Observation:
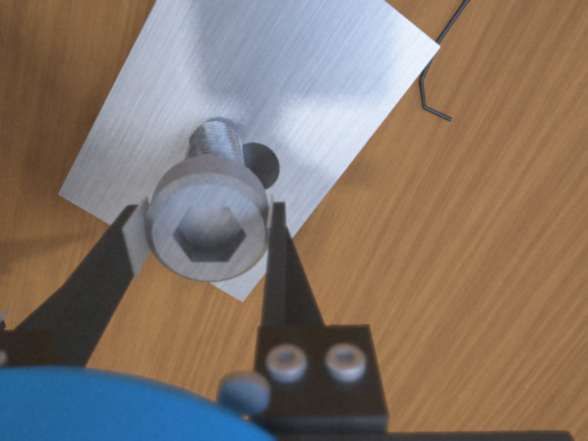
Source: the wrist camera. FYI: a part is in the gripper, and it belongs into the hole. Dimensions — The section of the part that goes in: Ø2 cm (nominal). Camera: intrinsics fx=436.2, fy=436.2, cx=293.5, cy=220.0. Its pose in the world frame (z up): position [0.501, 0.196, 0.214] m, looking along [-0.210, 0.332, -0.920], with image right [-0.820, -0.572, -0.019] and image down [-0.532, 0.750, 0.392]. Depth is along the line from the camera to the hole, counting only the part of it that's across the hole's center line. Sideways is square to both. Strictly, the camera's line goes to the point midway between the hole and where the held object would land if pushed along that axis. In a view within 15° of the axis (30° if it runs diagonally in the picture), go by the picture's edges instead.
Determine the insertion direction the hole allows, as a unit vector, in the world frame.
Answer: [0.00, 0.00, -1.00]
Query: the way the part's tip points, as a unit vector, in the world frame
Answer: [0.18, 0.01, -0.98]
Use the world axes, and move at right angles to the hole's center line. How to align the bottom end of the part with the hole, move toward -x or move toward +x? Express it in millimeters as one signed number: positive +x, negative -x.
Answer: -17.4
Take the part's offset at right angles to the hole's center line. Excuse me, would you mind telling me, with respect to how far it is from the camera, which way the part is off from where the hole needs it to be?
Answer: Too near the camera
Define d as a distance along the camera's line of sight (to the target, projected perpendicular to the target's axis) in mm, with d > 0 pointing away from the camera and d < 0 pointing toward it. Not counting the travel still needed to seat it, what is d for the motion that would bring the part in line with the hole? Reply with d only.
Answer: 3.7
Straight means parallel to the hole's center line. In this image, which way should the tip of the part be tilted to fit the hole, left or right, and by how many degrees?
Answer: Right, 10 degrees
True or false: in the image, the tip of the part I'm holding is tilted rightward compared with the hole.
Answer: False
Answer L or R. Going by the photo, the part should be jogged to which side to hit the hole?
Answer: R
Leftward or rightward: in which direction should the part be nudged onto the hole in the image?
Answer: Rightward
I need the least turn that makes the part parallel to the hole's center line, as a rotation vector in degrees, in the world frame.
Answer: [-1, 10, 0]
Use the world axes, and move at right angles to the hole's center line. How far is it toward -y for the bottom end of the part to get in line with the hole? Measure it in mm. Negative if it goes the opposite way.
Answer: -2.3
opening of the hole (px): (254, 168)
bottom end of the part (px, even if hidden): (215, 146)
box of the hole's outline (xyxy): [228, 142, 279, 192]
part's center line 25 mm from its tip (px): (213, 170)
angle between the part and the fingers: 8°
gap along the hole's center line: 11.8 mm
